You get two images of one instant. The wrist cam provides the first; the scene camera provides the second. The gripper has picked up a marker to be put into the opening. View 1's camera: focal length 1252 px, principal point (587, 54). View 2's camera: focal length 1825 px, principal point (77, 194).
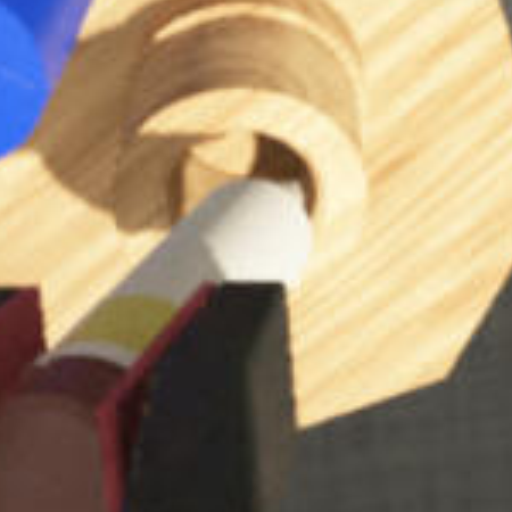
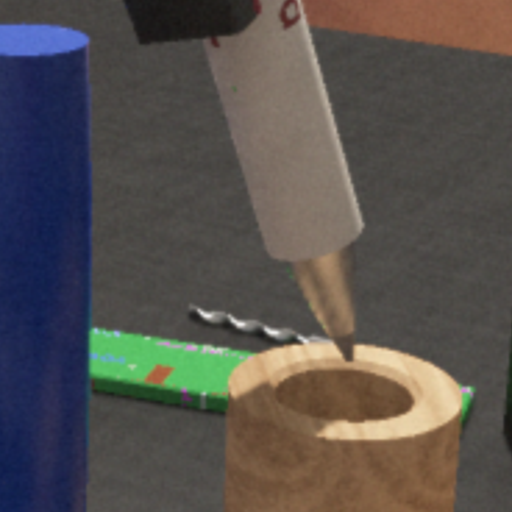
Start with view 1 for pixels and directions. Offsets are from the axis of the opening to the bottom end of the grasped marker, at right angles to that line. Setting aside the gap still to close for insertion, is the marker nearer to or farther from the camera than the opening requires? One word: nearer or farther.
nearer

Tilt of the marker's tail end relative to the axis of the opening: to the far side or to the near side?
Near side

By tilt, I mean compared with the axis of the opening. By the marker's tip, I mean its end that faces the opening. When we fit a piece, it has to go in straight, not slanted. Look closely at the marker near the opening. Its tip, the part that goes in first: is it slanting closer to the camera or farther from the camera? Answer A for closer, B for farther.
B

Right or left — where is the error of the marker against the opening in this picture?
Right

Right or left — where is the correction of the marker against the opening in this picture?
Left

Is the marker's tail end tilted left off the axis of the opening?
Yes

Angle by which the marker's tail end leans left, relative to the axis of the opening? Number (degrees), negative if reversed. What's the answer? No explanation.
+14.5
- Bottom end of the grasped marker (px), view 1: (295, 183)
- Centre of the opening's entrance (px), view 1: (241, 200)
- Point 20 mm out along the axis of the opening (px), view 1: (237, 268)
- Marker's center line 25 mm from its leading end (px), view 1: (252, 235)
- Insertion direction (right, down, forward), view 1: [-0.21, -0.40, 0.89]
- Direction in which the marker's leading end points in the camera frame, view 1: [0.02, -0.20, 0.98]
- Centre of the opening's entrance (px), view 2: (344, 388)
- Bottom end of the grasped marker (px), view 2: (350, 359)
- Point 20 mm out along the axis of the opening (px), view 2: (350, 282)
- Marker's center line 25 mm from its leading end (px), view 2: (314, 238)
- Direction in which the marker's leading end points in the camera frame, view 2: [0.30, 0.88, 0.37]
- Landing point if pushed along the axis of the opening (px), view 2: (349, 367)
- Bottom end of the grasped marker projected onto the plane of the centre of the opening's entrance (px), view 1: (295, 179)

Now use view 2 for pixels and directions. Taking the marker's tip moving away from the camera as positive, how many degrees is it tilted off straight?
7.1°
